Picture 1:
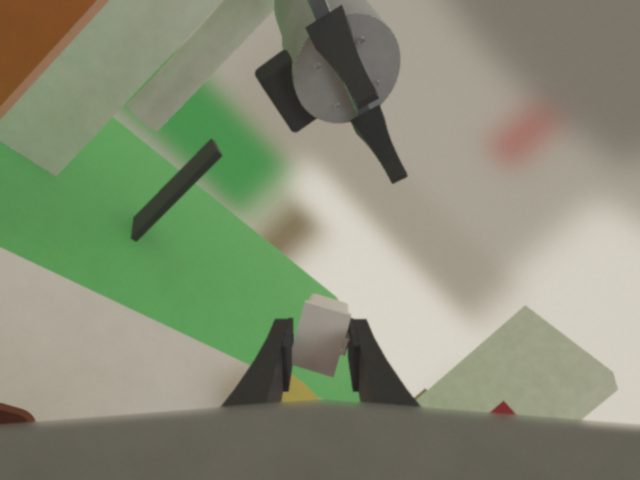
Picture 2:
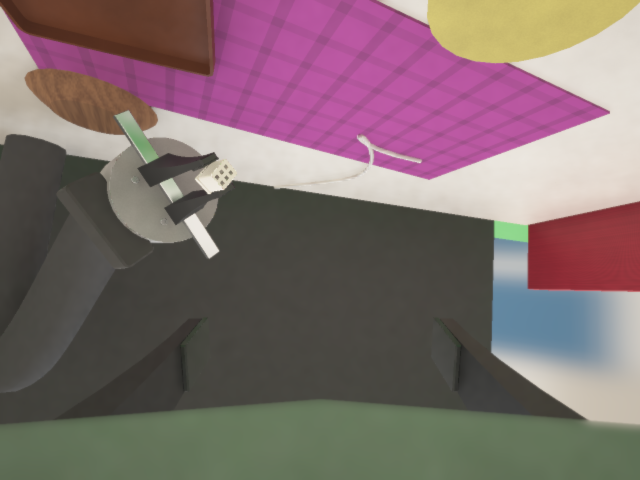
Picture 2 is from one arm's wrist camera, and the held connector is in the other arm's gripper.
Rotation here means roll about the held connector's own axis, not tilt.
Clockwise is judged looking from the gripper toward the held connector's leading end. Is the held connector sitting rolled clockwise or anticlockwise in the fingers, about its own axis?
Clockwise
